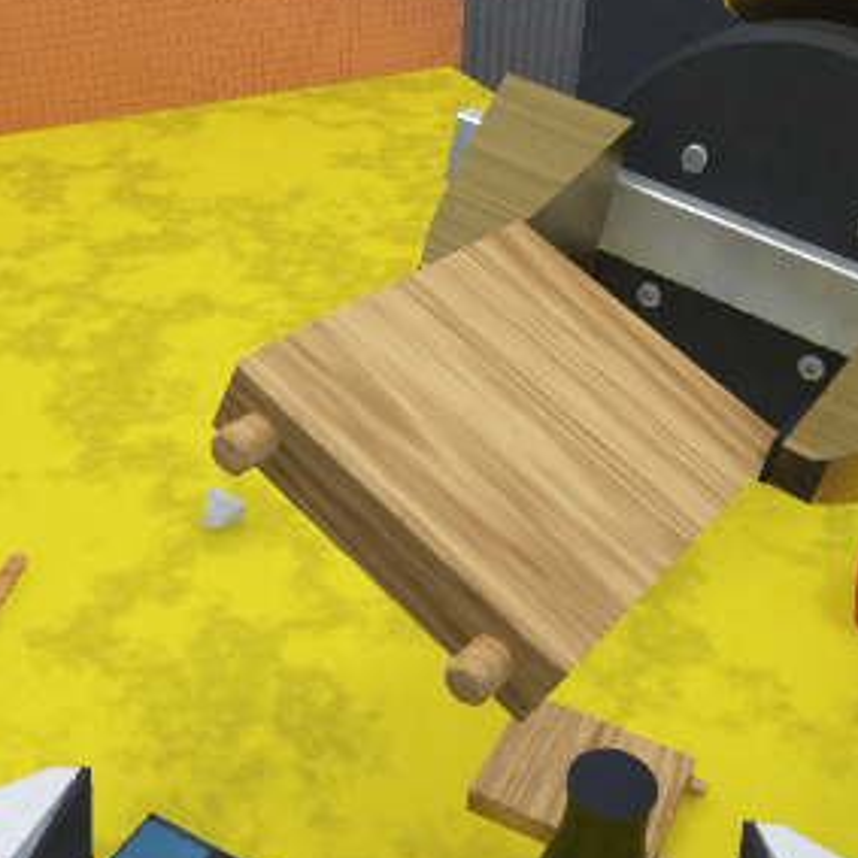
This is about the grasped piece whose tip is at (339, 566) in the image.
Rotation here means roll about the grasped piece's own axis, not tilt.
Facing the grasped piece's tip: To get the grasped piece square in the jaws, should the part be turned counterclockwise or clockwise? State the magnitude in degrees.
16.4° counterclockwise

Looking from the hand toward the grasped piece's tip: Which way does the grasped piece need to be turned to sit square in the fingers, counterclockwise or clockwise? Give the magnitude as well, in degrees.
16.4° clockwise

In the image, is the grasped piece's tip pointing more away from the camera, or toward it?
Toward

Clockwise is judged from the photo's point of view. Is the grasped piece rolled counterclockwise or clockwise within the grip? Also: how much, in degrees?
16.4° clockwise
